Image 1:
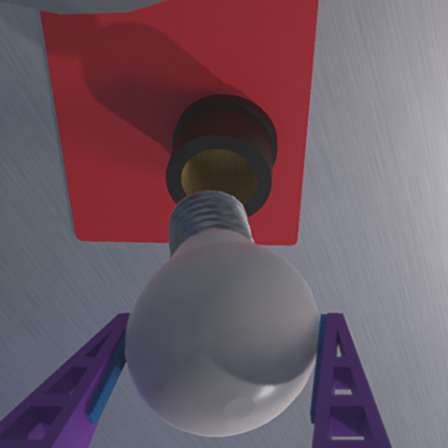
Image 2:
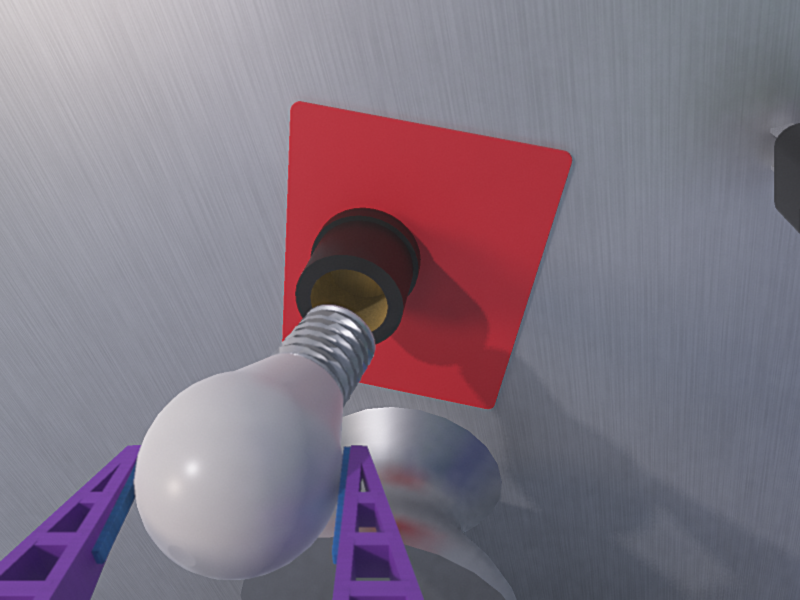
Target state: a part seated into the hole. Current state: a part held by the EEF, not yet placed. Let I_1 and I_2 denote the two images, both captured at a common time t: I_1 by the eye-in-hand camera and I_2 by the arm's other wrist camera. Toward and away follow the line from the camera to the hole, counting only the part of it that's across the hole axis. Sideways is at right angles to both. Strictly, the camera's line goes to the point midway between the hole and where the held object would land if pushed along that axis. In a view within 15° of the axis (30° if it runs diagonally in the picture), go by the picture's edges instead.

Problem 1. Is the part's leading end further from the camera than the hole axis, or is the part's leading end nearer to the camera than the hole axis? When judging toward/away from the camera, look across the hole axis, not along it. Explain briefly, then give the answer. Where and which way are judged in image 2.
Image 2: leading end at (339, 336), hole at (348, 303)
Image 1: leading end at (207, 220), hole at (219, 181)
Let g be the gap along the axis, d the offset away from image 2's camera, and s the offset to the right in image 2
s ≈ 1.3 mm
In image 2 it looks 10.8 mm out along the axis: 0.58 g + 0.81 d = 10.8
In image 1 it looks 14.0 mm out along the axis: 0.52 g - 0.85 d - 0.06 s = 14.0
Solving: g = 22.5 mm, d = -2.8 mm
So: Nearer
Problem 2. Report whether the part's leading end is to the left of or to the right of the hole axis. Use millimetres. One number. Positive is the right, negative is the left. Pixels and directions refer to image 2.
1.3
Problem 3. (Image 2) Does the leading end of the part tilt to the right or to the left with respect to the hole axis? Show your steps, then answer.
Leading end at (339, 336)
50 mm back along its center line: (256, 452)
If it were straight, that would be at (292, 456)
The difference has a component of 35.5 px to the left
At about 4.05 px/mm, that's 35.5 / 4.05 = 8.8 mm
Its tail end leans asin(8.8 / 50) = 10° that way, so its leading end points to the right
So: Right
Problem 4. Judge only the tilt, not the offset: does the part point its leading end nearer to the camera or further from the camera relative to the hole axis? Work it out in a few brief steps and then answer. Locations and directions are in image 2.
If it were straight, the part would be seen about 39° from end-on
It's seen about 45° from end-on
Its tail end leans 45 - 39 = 6° further from the camera, so its leading end points nearer to the camera
So: Nearer
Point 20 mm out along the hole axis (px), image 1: (214, 211)
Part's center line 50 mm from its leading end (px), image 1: (224, 319)
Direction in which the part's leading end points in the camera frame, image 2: [0.34, -0.53, 0.78]
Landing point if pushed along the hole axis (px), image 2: (354, 298)
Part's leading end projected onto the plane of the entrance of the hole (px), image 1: (214, 186)
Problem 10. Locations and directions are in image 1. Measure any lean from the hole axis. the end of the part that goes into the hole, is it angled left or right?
left
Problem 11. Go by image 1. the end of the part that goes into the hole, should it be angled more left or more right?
right
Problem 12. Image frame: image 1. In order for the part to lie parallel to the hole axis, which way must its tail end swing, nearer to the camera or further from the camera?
Further
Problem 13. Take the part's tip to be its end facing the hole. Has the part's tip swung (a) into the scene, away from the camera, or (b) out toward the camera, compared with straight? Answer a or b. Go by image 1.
a
